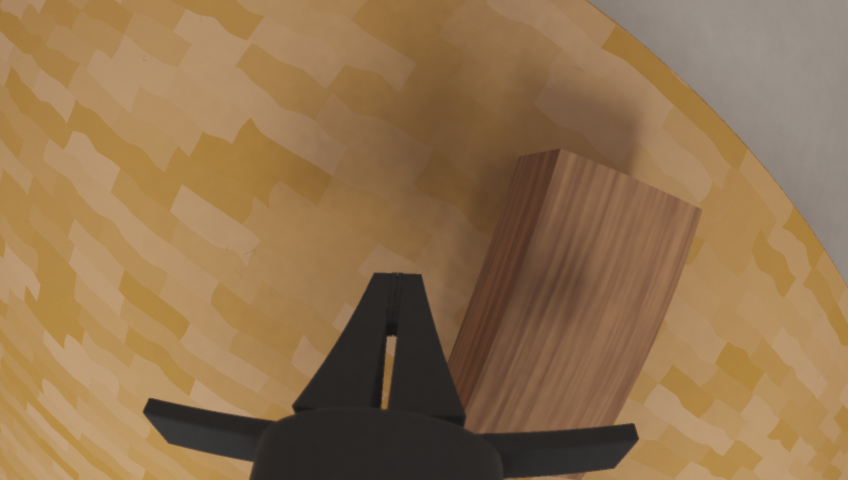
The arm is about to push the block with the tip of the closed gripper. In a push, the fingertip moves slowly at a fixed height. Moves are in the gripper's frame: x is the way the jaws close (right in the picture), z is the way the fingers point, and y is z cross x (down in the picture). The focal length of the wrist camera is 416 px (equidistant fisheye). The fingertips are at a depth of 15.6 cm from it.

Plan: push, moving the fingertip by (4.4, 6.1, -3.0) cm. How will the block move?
It slides, and turns counterclockwise by about 25° (seen from above).

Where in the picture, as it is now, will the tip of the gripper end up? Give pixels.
(498, 431)

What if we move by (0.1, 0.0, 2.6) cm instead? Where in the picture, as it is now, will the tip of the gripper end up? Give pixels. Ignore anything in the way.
(405, 239)

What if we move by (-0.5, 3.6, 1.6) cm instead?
(390, 315)

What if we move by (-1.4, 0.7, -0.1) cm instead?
(363, 293)
